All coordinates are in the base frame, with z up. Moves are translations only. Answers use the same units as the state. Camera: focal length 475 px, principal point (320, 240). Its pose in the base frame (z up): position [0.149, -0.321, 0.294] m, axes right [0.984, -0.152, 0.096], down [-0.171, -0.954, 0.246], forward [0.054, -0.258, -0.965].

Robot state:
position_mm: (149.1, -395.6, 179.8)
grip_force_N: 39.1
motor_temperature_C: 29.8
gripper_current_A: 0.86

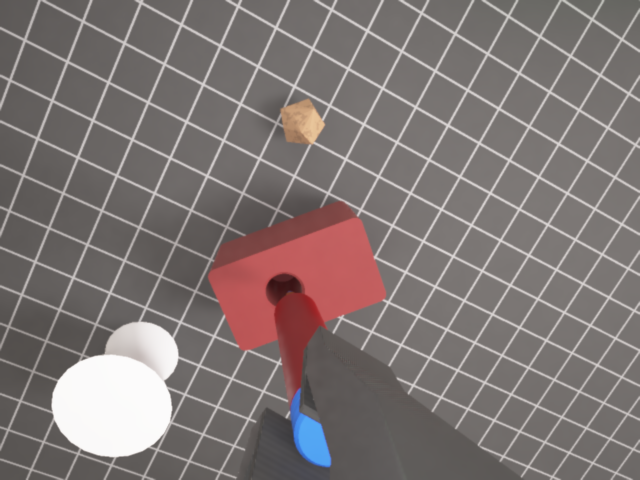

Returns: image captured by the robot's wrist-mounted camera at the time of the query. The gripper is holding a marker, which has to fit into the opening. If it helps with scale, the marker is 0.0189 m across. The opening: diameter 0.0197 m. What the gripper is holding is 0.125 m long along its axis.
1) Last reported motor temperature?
29.8 C

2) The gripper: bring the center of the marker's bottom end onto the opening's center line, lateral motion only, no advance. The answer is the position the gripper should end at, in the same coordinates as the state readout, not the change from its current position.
(145.8, -400.6, 179.8)
